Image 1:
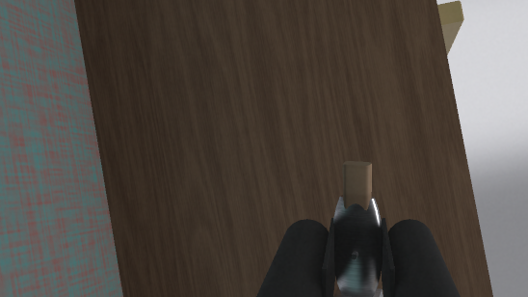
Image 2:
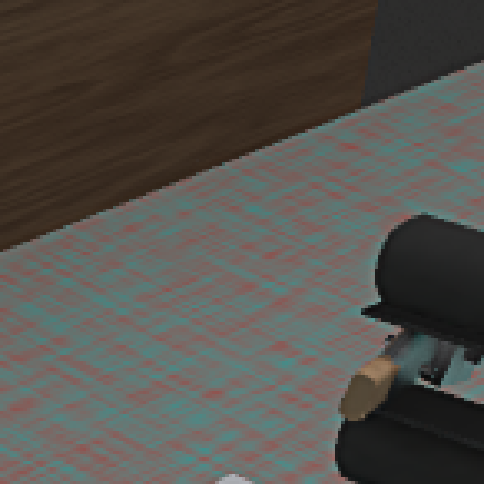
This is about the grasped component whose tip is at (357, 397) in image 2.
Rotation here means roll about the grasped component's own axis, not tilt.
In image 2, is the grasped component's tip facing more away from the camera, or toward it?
Toward
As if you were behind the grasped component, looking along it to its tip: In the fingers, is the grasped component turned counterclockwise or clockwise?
Counterclockwise
